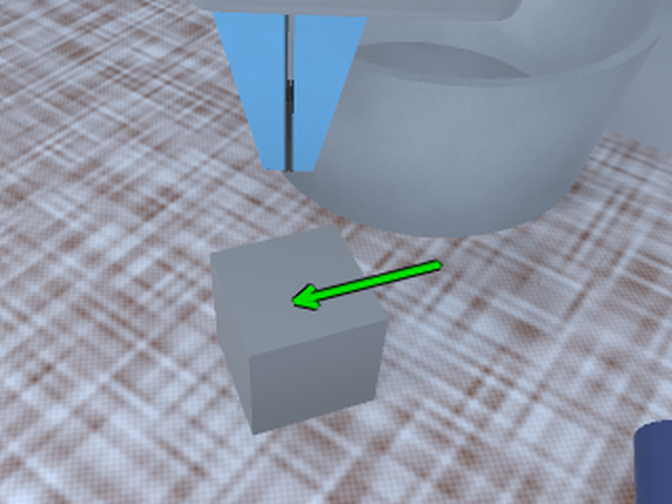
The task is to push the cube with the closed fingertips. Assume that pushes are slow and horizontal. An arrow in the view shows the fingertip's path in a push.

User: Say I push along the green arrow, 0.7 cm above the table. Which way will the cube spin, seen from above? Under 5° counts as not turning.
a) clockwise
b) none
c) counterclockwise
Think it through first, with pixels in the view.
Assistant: The push goes from [437, 265] to [297, 301].
In the view, it goes mostly left.
The center of mass is at [294, 328]. Projected to the push's height, it's at [293, 349].
The push's line passes above the center of mass.
Pushing left, above the center of mass, turns it counterclockwise.
Answer: c
